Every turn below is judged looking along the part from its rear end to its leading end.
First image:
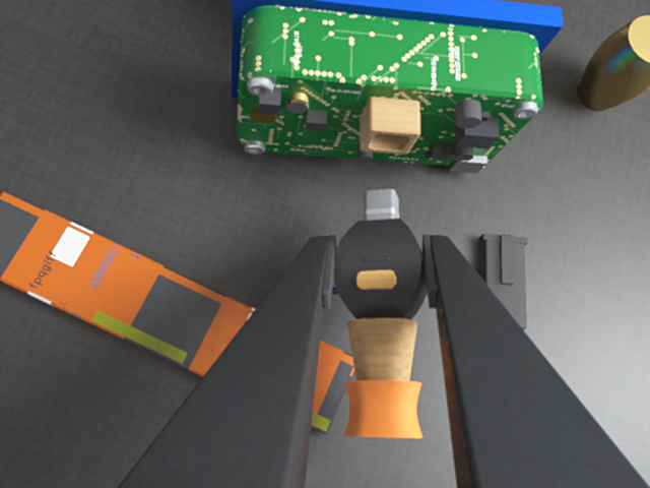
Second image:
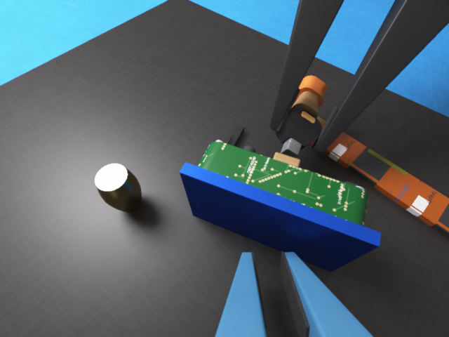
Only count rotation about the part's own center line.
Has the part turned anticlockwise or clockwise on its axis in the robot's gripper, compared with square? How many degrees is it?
anticlockwise, 11°

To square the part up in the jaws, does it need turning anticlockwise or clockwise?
clockwise

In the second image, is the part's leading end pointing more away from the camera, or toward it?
toward
